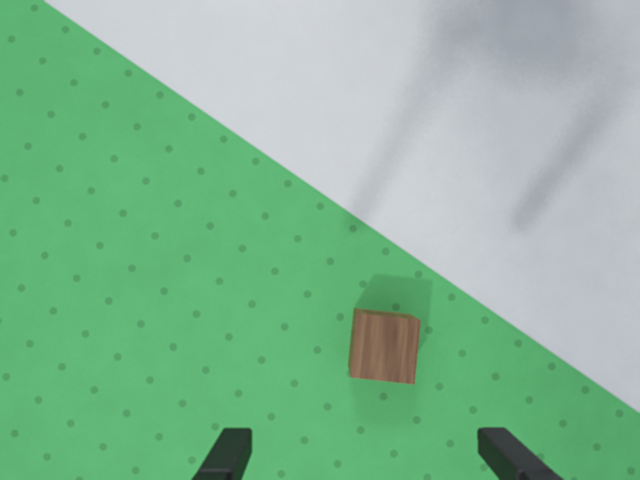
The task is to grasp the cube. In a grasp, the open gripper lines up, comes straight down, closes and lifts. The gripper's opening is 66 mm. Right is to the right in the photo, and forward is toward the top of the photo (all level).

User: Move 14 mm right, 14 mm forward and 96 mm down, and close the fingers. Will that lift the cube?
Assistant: Yes

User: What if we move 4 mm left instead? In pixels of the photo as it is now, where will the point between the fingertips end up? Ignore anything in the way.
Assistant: (350, 441)

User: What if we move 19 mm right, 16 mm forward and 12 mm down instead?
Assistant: (419, 378)

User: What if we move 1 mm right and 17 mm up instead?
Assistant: (373, 462)

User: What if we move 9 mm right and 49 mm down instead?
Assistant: (378, 398)

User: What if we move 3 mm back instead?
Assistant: (364, 449)

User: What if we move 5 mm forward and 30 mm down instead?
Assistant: (358, 397)

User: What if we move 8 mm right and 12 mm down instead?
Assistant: (386, 427)

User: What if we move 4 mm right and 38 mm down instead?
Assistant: (368, 406)
